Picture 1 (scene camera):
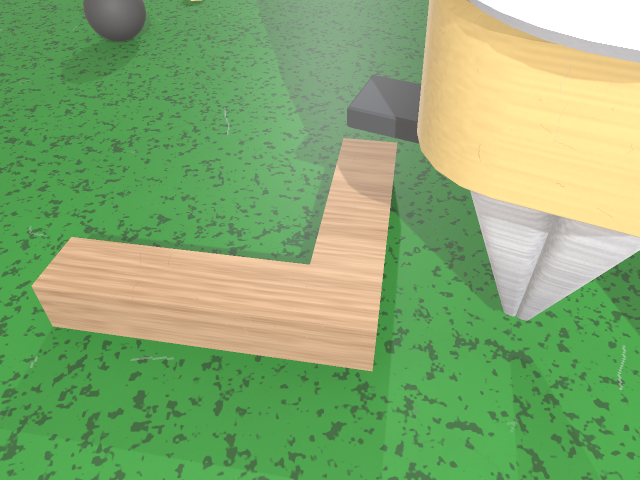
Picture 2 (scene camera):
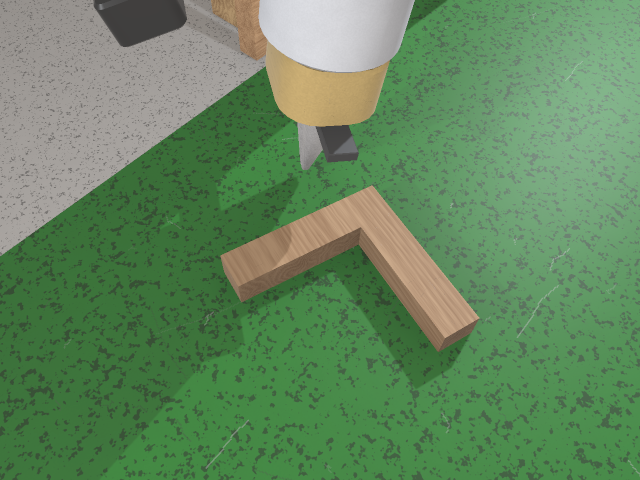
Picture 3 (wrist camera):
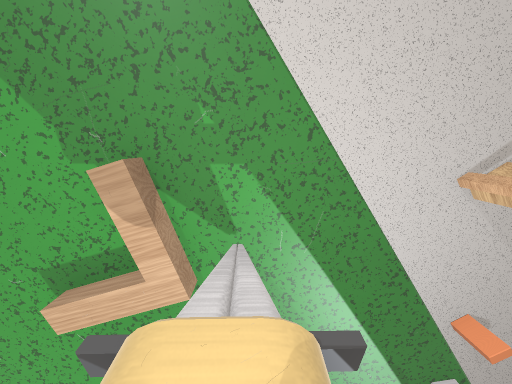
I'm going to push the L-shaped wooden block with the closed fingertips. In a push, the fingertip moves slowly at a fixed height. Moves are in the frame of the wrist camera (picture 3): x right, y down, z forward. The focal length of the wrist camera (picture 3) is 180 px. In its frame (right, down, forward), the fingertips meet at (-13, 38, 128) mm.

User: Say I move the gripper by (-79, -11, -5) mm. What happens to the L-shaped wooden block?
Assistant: It slides, and turns counterclockwise by about 25° (seen from above).

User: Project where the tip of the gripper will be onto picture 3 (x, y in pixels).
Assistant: (122, 232)

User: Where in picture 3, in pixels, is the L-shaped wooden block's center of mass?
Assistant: (132, 264)

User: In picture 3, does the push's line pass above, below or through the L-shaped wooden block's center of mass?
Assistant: Above it

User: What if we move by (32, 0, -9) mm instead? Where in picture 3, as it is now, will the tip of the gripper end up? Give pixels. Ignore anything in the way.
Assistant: (285, 249)

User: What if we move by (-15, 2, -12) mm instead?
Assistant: (211, 255)
